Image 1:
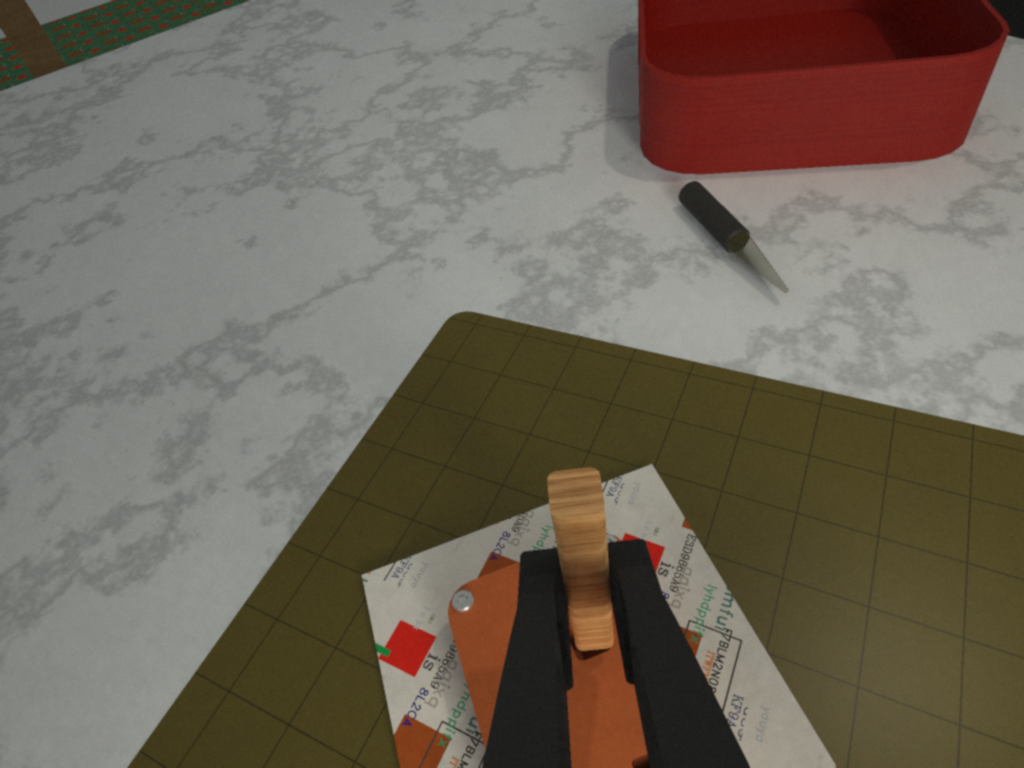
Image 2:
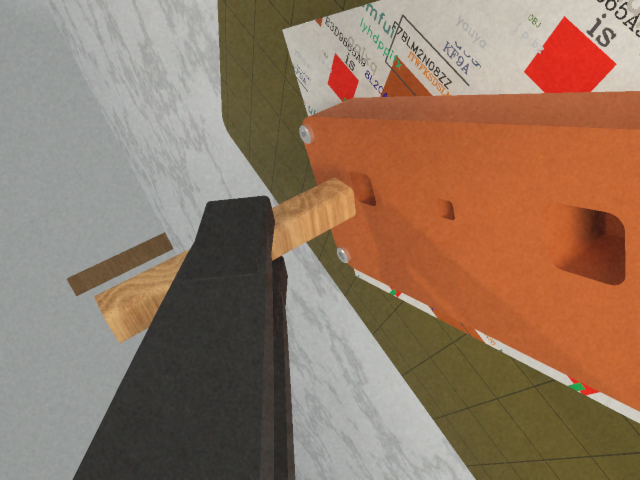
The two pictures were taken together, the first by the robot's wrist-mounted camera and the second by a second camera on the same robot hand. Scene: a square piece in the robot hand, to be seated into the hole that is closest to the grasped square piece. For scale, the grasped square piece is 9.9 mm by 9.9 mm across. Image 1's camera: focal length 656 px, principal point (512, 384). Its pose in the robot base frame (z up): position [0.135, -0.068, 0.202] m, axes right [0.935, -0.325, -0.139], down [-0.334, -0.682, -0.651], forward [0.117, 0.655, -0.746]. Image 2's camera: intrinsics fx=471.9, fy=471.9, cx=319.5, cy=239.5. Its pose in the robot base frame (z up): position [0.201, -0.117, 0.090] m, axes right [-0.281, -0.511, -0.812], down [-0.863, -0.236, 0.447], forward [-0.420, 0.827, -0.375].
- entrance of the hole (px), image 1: (588, 637)
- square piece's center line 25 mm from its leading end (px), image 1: (587, 590)
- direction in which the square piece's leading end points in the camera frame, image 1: [0.14, 0.65, 0.75]
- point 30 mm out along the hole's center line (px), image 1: (582, 591)
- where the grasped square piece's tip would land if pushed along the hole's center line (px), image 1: (594, 640)

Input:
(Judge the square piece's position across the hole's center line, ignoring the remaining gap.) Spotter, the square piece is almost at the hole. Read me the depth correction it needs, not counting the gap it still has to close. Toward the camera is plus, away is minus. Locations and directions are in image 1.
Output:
-1 mm

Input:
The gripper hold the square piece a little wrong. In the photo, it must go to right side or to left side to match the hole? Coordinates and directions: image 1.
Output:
Left side
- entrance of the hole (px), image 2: (362, 188)
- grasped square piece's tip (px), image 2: (343, 196)
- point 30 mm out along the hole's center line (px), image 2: (276, 233)
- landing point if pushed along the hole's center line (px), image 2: (364, 186)

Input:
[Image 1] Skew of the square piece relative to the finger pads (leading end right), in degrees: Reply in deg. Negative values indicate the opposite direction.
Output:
0.0
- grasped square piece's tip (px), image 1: (592, 630)
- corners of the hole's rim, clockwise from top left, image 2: (348, 170), (369, 174), (377, 207), (357, 201)
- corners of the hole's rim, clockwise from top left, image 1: (564, 627), (598, 613), (614, 648), (578, 662)
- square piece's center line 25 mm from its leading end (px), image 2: (268, 235)

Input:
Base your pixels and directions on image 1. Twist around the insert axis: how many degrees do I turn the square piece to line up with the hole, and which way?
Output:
16.5°, counterclockwise

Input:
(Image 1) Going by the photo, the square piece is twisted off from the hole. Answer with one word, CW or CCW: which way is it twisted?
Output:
CW
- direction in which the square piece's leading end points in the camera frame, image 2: [0.81, -0.45, 0.37]
